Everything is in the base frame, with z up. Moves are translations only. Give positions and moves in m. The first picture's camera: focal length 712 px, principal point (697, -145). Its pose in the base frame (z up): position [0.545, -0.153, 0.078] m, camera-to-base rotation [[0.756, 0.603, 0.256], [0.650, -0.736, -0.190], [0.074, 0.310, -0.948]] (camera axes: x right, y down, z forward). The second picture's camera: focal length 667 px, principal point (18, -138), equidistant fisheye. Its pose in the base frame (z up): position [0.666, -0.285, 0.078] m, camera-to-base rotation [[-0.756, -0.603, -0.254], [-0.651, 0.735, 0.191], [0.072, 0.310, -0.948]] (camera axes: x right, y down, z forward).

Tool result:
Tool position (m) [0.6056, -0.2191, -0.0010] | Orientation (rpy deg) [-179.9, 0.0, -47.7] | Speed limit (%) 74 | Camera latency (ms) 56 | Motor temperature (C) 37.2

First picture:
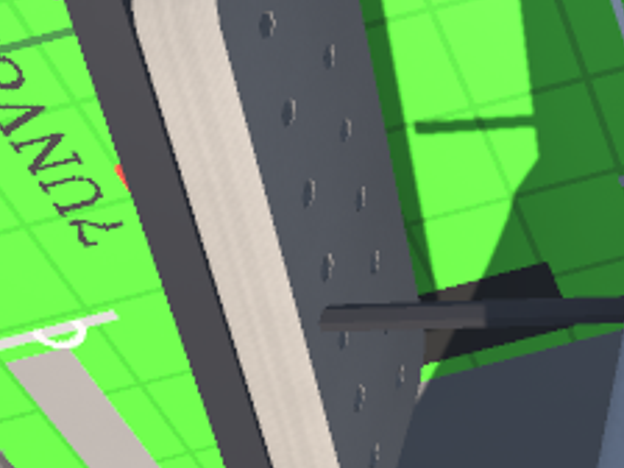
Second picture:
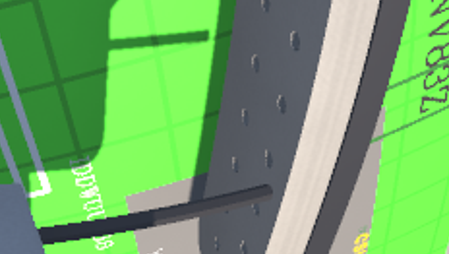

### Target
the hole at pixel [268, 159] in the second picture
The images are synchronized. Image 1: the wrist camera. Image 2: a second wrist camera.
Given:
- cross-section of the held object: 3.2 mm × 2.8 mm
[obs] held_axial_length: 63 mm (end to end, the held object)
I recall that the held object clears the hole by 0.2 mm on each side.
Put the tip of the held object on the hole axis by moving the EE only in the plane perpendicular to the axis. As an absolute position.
[0.6055, -0.2190, -0.0093]
